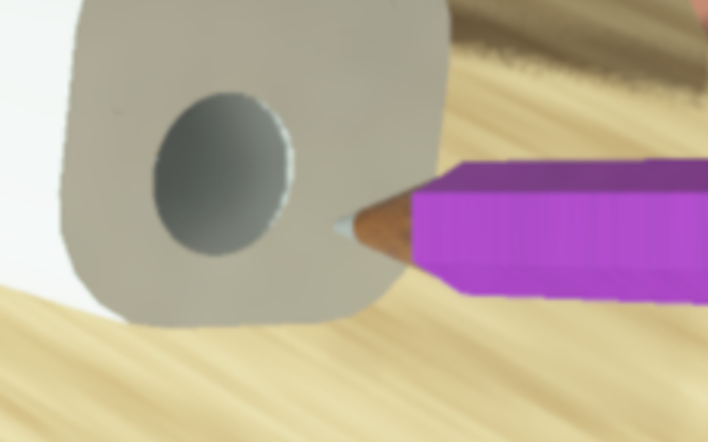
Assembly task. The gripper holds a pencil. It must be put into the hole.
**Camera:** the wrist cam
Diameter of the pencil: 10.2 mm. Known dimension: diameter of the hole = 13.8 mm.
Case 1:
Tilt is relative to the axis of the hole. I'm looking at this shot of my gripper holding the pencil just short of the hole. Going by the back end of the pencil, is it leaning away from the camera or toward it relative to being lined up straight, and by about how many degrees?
Toward the camera, 8°
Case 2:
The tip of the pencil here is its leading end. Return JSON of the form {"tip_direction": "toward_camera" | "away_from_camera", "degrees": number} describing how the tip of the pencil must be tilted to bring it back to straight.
{"tip_direction": "toward_camera", "degrees": 8}
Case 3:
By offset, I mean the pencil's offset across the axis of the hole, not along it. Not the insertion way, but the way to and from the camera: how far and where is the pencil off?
1.3 mm too close to the camera
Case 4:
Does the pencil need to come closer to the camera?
No.
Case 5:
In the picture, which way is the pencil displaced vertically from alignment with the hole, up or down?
Down
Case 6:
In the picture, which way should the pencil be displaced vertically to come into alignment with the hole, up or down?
Up
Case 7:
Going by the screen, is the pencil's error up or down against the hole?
The error is down on the screen.
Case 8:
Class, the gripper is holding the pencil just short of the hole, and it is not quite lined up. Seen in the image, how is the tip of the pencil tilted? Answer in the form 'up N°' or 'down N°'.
down 8°
